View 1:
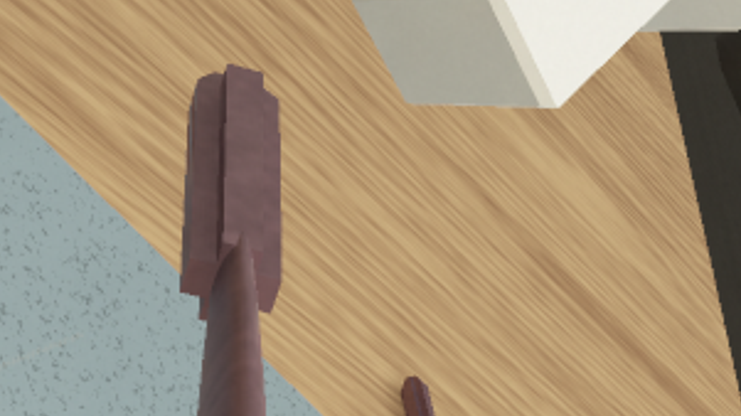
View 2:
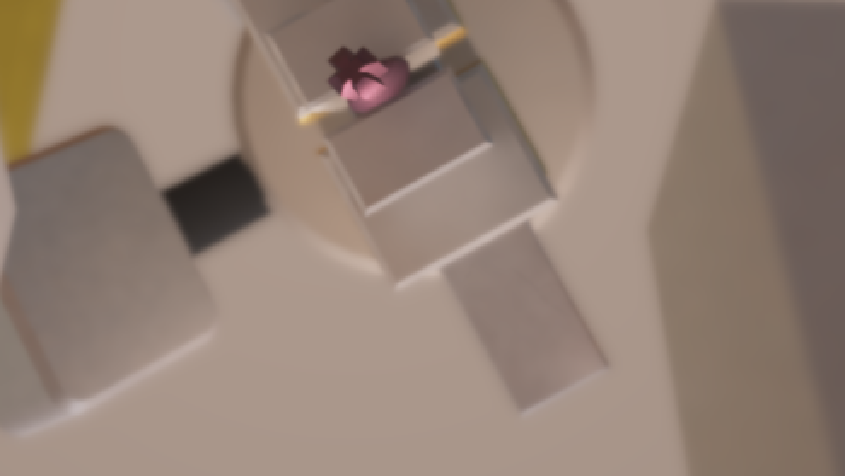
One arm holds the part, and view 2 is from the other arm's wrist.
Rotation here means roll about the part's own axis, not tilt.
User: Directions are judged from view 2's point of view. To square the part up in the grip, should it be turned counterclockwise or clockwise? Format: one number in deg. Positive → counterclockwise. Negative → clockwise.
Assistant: -14.0
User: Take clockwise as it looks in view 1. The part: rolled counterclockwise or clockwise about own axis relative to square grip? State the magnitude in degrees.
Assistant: Clockwise, 14.0°
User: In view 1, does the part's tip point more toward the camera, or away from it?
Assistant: Away
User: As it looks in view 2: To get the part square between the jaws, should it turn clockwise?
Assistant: Yes
